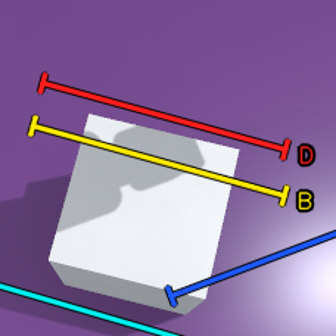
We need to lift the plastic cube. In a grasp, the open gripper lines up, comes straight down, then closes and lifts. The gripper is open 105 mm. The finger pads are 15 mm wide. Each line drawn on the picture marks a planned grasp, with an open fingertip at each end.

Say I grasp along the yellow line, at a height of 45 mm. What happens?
It's held firmly, and lifts cleanly.
